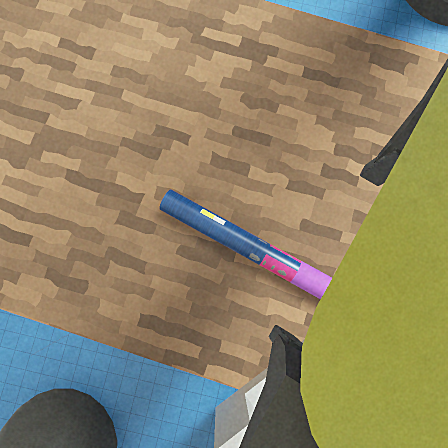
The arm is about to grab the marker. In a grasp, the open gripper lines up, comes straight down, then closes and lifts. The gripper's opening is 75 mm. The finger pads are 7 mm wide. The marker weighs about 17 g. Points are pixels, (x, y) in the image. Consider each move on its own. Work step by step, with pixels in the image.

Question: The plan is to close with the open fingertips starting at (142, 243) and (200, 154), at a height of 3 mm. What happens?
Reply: Way in: clear.
The fingers overlap it by 13 mm from their tips.
Width at the pads: 15 mm
Once gripped, the pads press on it head-on.
Weight: about 17 g
Center of mass: (255, 249), 69 mm horizontally from the middle of where it's gripped
The pads can hold that.
Answer: It's held firmly, and lifts cleanly.

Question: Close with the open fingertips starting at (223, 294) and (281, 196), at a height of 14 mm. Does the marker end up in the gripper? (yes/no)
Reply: Way in: clear.
The fingers overlap it by 2 mm from their tips.
They meet a corner or a slope.
That's too steep for friction to hold.
Answer: no

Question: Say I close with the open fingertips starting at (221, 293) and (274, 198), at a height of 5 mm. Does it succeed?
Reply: Way in: clear.
The fingers overlap it by 12 mm from their tips.
Width at the pads: 15 mm
Once gripped, the pads press on it head-on.
Weight: about 17 g
Center of mass: (255, 249), 6 mm horizontally from the middle of where it's gripped
The pads can hold that.
Answer: Yes
